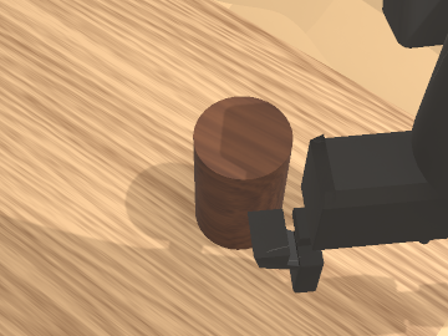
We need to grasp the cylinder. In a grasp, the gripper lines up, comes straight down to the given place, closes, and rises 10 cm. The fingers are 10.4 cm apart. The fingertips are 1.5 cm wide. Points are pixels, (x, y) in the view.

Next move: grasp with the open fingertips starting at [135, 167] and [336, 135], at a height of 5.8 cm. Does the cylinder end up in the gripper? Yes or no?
Yes
